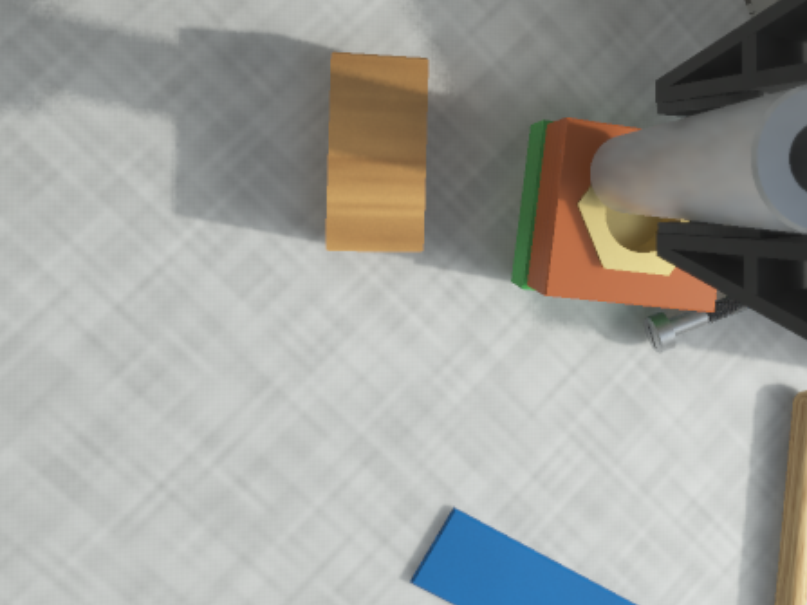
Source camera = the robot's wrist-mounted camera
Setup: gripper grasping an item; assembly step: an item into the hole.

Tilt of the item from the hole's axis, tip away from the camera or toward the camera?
away
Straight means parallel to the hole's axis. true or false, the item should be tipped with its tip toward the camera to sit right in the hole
true
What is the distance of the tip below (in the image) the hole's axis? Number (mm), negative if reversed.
-9
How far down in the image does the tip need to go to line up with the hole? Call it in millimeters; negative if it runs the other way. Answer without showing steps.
+9
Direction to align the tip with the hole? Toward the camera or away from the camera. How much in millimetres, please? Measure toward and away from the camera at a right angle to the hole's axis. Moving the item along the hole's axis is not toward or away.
away, 5 mm
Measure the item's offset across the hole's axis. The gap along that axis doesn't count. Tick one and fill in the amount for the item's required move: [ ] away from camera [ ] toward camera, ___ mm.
Away from camera, 5 mm
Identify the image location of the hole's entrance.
(644, 212)
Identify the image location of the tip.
(628, 173)
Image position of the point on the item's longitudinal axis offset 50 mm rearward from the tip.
(705, 167)
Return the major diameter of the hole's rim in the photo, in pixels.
81 px
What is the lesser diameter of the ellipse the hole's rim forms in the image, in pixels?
76 px
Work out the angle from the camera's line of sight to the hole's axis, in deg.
21 degrees
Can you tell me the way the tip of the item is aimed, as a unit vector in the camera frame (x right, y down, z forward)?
[-0.15, 0.00, 0.99]
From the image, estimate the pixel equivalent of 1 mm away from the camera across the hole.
3.8
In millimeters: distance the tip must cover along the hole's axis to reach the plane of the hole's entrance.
3 mm
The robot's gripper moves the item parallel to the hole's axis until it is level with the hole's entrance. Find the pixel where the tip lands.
(624, 174)
